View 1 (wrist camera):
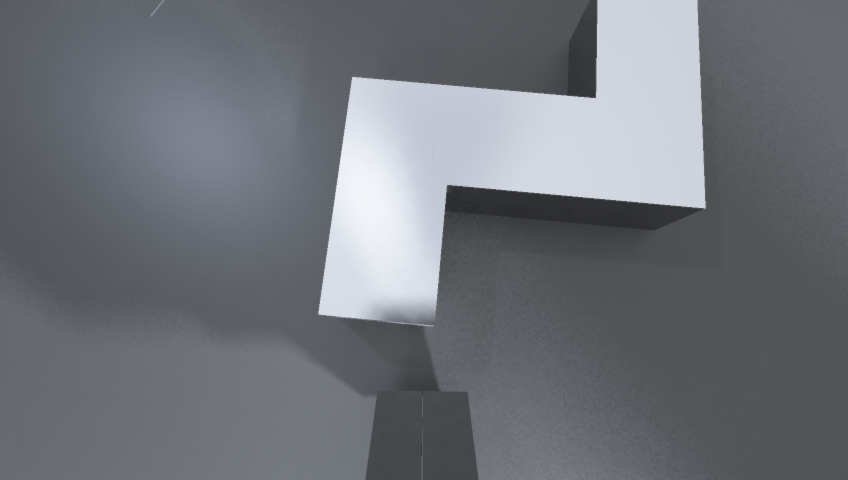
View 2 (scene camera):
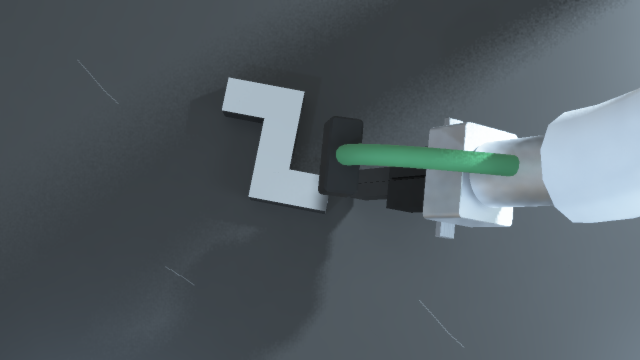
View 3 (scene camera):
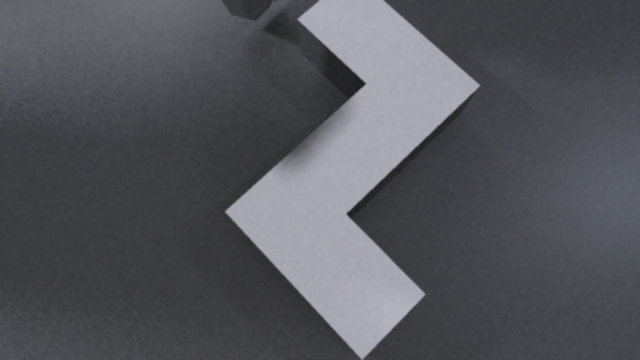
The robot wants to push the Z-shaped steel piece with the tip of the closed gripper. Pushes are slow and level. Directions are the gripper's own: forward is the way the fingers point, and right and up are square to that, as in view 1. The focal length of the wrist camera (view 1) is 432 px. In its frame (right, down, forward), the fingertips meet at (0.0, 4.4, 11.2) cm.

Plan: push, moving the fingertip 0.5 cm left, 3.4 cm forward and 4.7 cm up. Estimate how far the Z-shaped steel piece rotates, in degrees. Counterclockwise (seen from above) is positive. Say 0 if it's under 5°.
-22

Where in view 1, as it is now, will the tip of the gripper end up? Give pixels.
(407, 198)

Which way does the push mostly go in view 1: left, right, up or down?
up
